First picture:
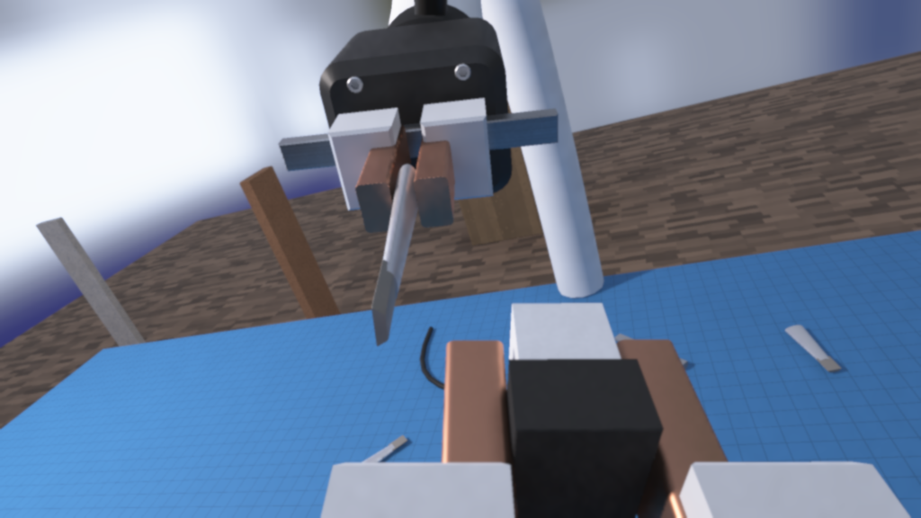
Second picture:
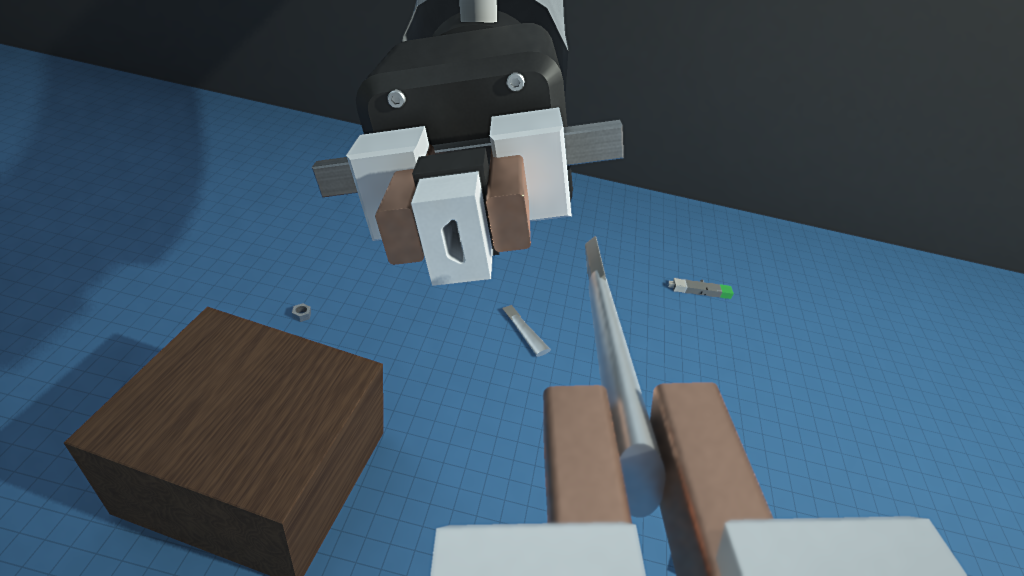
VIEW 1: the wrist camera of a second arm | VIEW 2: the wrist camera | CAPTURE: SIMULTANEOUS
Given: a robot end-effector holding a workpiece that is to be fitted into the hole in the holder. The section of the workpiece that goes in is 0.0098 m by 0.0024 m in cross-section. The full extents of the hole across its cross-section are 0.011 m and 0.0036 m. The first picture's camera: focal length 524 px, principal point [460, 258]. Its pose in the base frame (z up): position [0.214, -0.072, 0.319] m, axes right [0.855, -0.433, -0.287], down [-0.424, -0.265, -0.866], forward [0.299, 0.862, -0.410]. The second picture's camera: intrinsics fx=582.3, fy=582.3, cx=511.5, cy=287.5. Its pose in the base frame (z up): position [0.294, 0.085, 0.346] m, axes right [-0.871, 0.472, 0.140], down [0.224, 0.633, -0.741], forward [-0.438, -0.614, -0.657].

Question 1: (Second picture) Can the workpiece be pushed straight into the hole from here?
No. Move the workpiece 30 mm left and 1 mm away from the camera. Then guide it straight in.
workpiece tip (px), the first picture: [380, 327]
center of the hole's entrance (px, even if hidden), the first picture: [551, 353]
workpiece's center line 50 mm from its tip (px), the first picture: [406, 200]
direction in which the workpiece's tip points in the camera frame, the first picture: [-0.01, 0.56, -0.83]
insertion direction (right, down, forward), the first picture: [-0.01, 0.56, -0.83]
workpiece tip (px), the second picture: [591, 256]
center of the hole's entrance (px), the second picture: [452, 242]
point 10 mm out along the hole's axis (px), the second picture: [448, 265]
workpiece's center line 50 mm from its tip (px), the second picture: [630, 439]
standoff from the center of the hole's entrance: 9 mm
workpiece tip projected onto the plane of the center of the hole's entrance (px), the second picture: [587, 235]
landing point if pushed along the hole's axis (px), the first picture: [373, 364]
